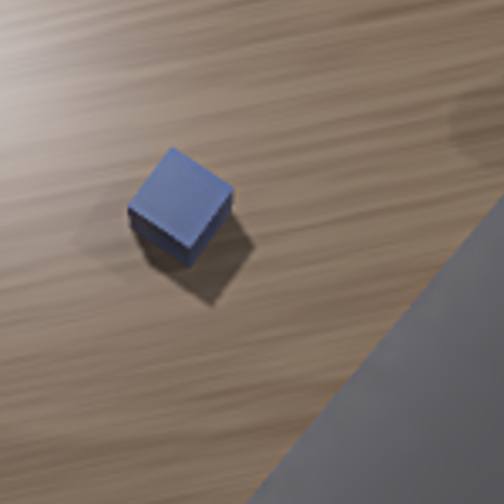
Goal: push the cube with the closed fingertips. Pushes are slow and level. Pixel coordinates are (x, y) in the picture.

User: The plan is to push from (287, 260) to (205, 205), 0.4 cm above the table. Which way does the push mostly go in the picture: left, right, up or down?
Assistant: left

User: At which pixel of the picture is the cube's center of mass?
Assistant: (180, 208)

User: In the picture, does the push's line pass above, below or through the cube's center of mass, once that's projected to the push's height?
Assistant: Above it

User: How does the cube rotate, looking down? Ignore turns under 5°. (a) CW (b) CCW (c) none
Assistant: b
